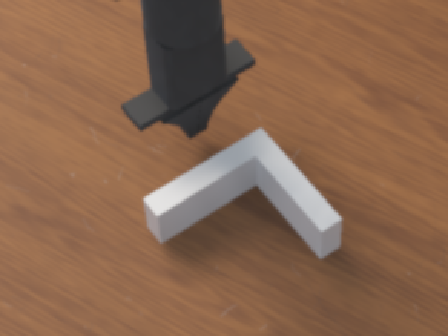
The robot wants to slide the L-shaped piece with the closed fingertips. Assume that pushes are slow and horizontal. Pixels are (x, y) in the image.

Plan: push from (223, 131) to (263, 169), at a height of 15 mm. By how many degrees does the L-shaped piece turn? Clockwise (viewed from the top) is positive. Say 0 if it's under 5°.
11
